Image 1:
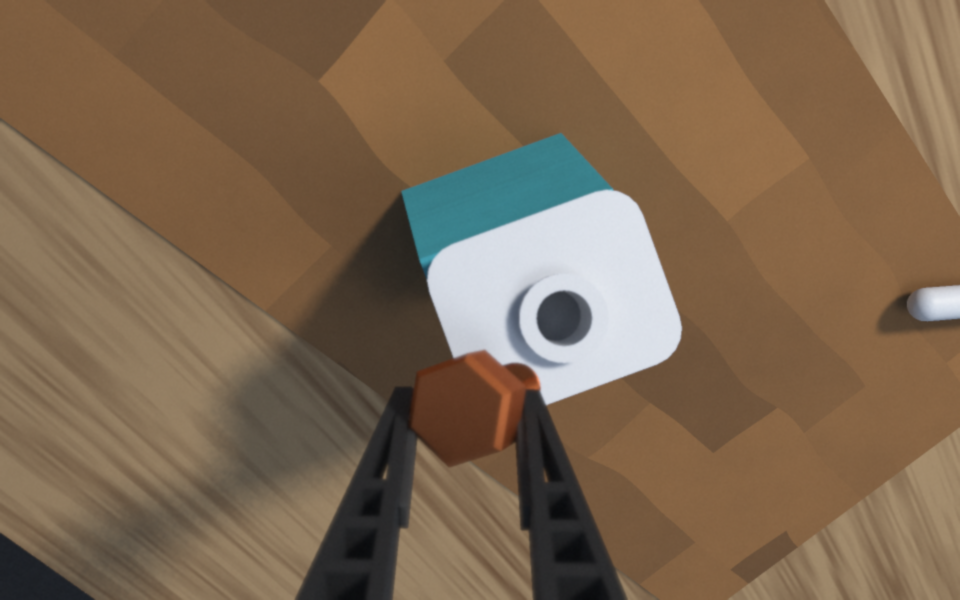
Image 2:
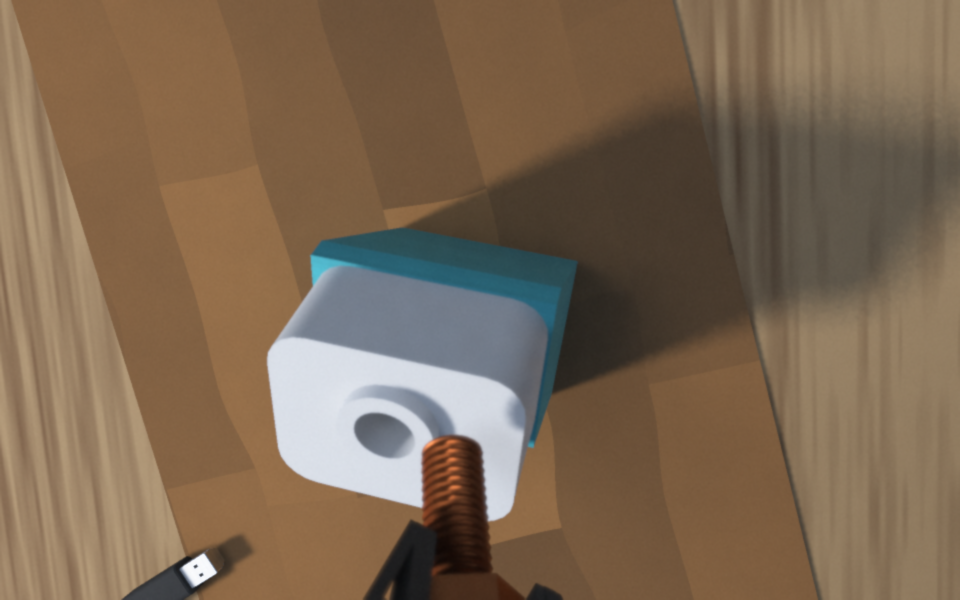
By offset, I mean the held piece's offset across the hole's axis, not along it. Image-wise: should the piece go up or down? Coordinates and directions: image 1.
Up
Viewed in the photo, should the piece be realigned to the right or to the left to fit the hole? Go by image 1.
Right
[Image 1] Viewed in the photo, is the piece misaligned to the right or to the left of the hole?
Left
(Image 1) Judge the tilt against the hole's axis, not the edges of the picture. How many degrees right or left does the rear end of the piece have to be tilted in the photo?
19° right.
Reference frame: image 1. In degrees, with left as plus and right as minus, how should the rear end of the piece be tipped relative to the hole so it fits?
-19°
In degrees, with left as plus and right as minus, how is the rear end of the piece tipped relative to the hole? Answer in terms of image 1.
+19°
